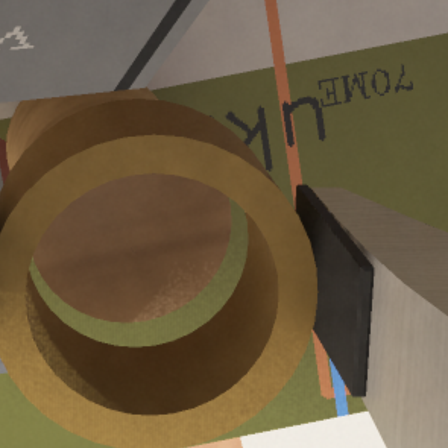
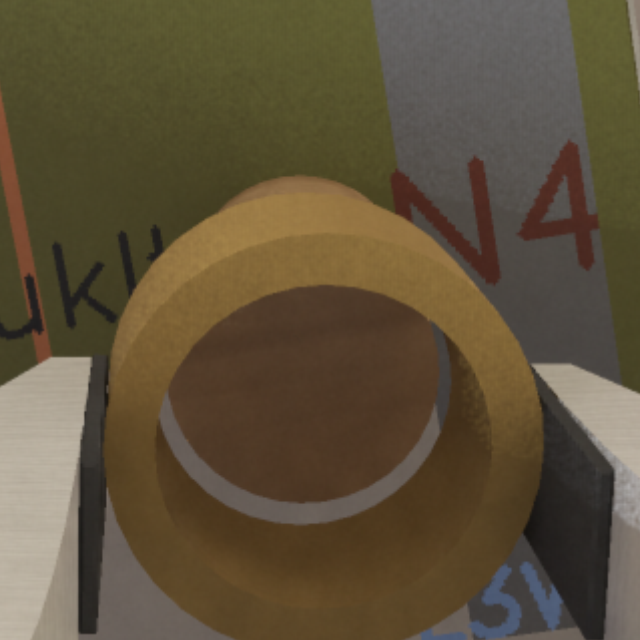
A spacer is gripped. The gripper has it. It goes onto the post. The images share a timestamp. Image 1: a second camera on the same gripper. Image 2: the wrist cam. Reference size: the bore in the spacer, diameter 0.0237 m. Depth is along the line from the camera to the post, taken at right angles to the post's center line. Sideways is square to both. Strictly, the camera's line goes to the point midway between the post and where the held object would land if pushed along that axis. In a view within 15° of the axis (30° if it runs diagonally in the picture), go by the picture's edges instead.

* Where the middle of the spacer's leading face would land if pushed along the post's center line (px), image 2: [302, 369]
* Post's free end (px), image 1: [130, 225]
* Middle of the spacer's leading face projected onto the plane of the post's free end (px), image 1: [129, 228]
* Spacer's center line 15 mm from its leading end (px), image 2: [319, 437]
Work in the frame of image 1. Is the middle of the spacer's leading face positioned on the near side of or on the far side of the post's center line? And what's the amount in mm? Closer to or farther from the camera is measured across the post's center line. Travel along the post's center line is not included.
Far side, 0.2 mm
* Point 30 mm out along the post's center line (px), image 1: [181, 324]
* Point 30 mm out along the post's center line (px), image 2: [304, 481]
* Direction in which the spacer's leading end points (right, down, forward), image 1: [0.01, -0.19, 0.98]
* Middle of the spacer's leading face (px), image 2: [302, 383]
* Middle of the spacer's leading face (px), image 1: [136, 241]
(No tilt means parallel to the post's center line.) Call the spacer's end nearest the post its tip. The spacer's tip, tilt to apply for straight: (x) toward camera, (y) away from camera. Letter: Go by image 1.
x
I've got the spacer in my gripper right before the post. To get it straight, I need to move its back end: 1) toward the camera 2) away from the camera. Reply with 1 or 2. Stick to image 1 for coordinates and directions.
2
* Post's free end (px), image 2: [301, 372]
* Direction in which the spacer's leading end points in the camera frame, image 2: [0.01, -0.19, 0.98]
